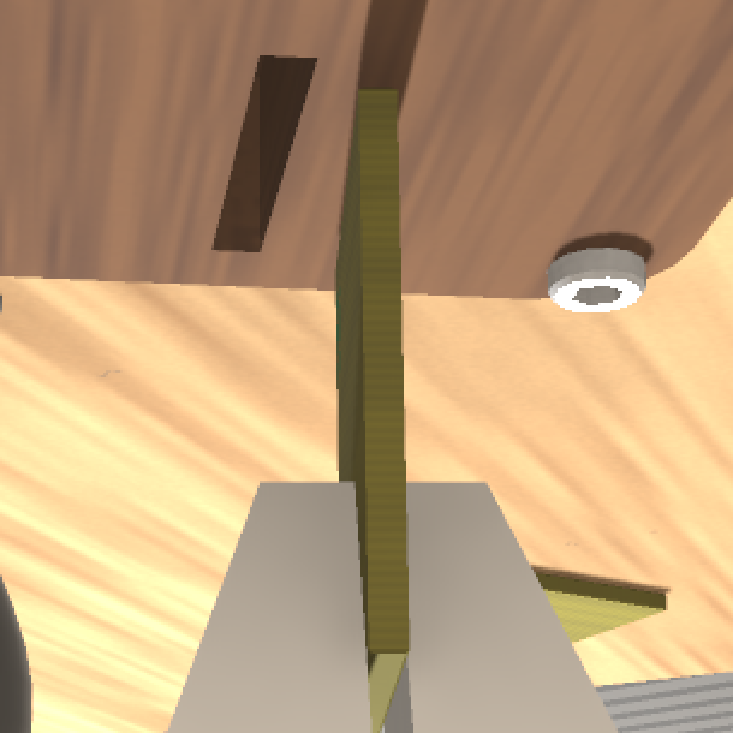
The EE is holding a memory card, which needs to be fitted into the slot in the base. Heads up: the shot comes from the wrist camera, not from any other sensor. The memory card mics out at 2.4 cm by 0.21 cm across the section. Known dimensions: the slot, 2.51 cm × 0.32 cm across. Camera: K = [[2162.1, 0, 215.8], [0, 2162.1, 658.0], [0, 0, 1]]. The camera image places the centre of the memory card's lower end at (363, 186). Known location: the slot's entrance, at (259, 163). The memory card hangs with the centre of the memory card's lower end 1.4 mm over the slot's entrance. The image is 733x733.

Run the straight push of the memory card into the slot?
No. Twist the memory card 6 degrees clockwise, as seen from its rear end. Move the memory card 6.2 mm left. Then guide it straight in.
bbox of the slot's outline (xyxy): [211, 55, 318, 252]
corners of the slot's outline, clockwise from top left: (259, 55), (318, 58), (260, 252), (211, 250)
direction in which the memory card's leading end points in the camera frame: [0.00, -0.97, 0.24]
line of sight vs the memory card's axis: 64 degrees
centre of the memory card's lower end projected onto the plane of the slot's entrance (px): (363, 164)
